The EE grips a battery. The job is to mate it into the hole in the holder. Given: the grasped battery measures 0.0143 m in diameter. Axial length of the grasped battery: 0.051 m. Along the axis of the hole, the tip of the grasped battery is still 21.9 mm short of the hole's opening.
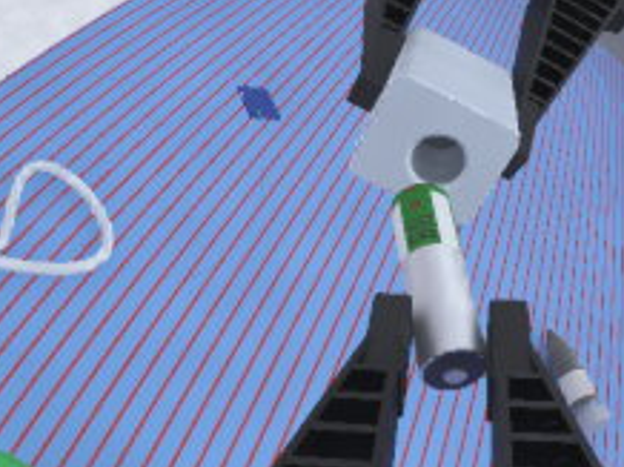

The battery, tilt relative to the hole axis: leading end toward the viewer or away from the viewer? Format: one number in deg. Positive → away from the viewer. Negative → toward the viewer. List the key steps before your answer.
Leading end at (420,204)
50 mm back along its center line: (454,371)
If it were straight, that would be at (403,328)
The difference has a component of 45.8 px away from the viewer
At about 4.04 px/mm, that's 45.8 / 4.04 = 11.3 mm
Its back end leans asin(11.3 / 50) = 13° that way, so its leading end points toward the viewer
So: -13
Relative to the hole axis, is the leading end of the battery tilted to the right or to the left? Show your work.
Leading end at (420,204)
50 mm back along its center line: (454,371)
If it were straight, that would be at (403,328)
The difference has a component of 57.7 px to the right
At about 5.17 px/mm, that's 57.7 / 5.17 = 11.2 mm
Its back end leans asin(11.2 / 50) = 13° that way, so its leading end points to the left
So: left
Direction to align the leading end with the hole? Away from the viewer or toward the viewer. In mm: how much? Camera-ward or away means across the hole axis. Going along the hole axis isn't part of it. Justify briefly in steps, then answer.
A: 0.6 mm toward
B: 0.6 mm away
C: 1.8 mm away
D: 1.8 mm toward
Leading end at (420,204), hole at (437,162)
Gap along the axis ≈ 21.9 mm
Pushed straight in, it lands at (425,167)
Its miss has a component of 6.0 px away from the viewer
Scale that way ≈ 3.38 px/mm
Offset = 6.0 / 3.38 = 1.8 mm
So: D
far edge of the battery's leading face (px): (416,225)
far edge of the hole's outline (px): (434,186)
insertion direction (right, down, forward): [0.02, -0.63, 0.78]
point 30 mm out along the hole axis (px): (431,215)
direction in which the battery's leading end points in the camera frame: [-0.17, -0.80, 0.58]
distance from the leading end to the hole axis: 3.5 mm
